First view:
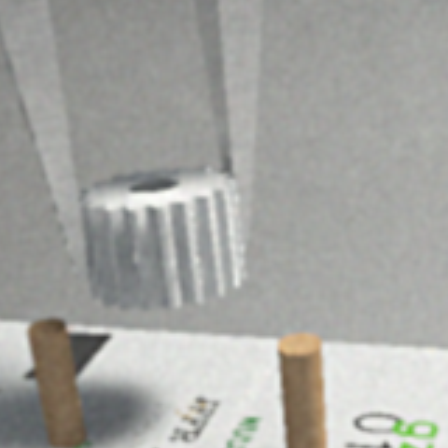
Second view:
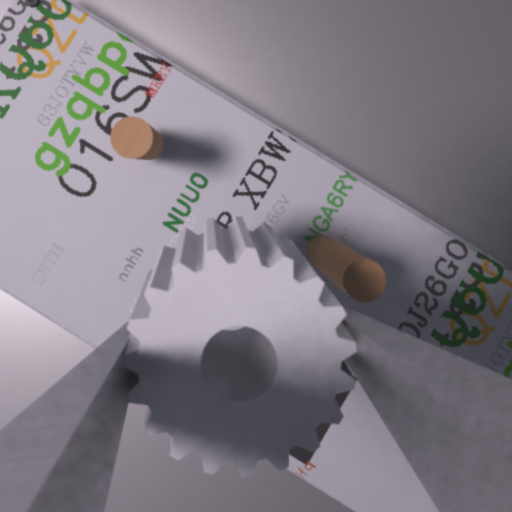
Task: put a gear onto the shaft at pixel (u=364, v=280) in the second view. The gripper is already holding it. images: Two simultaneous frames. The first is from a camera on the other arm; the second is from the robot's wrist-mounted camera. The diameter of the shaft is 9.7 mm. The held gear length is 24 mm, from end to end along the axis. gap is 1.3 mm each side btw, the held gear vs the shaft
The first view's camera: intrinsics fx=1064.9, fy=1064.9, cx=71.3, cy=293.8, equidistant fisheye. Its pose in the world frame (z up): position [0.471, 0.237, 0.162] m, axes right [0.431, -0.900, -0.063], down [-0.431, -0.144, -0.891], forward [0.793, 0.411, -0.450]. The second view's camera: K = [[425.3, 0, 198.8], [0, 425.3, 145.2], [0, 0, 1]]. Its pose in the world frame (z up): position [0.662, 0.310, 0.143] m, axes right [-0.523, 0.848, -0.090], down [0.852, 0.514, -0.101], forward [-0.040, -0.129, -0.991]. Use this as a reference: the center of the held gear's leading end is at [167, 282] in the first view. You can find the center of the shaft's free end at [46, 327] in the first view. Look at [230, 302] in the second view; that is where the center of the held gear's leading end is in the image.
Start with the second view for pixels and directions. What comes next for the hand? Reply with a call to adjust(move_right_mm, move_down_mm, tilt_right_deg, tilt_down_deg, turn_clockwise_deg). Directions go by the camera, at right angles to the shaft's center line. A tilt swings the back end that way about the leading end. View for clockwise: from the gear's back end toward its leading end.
adjust(30.5, -3.5, 1, -5, 0)
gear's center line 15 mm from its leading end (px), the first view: [159, 222]
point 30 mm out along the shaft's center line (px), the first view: [23, 209]
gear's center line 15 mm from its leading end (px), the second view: [235, 336]
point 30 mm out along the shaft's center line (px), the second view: [440, 333]
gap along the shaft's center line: 4.0 mm
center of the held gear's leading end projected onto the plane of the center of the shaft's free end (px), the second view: [228, 296]
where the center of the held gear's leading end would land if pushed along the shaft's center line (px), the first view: [169, 297]

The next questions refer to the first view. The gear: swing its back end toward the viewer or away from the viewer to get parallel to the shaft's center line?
toward

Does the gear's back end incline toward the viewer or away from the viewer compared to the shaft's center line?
away

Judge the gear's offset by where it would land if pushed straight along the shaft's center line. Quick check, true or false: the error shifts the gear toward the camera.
False
